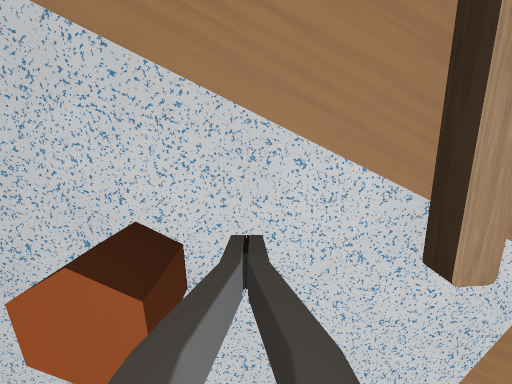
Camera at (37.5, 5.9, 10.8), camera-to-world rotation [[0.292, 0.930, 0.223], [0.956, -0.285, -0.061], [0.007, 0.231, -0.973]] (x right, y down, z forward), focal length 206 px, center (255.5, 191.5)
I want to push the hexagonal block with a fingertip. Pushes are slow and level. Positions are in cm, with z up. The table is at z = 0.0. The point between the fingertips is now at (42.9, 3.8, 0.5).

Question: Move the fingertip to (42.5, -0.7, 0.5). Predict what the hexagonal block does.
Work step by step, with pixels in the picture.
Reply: The push goes from (247, 251) to (167, 266).
In the picture, it goes mostly left.
The center of mass is at (118, 294). Projected to the push's height, it's at (138, 272).
The push's line passes through the center of mass.
Pushing left, through the center of mass, slides it with almost no turn.
Answer: It slides along with almost no turn.

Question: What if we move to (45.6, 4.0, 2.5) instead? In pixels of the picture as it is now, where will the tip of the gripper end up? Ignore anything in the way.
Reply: (265, 319)

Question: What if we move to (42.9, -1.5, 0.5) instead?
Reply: (157, 276)

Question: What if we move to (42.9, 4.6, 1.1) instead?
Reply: (260, 253)

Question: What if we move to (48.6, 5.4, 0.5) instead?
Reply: (300, 325)

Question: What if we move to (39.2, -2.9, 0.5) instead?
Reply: (105, 223)

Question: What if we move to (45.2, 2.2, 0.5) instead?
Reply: (231, 293)
